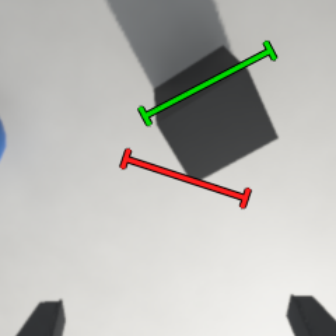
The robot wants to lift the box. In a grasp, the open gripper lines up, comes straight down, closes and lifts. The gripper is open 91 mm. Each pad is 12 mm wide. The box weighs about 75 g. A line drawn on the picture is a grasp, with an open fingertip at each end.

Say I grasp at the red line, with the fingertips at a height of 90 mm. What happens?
It slips out as the fingers close.
